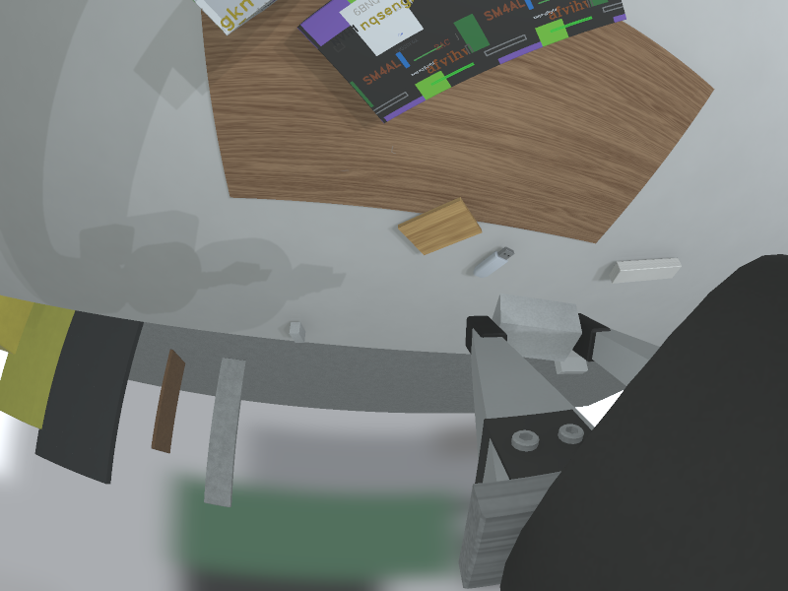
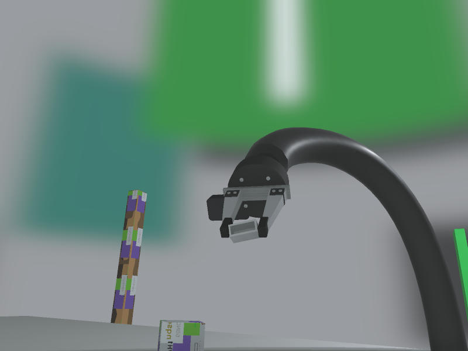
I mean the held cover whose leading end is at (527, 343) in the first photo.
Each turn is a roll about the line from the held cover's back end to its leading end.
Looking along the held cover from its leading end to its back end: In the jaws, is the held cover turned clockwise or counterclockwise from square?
Counterclockwise
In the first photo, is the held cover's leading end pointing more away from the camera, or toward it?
Away
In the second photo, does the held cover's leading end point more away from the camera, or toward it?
Toward
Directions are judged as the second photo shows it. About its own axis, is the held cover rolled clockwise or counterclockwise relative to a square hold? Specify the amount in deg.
Counterclockwise, 12°
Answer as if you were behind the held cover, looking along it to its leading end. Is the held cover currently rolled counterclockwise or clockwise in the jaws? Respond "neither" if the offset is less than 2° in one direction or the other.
Clockwise
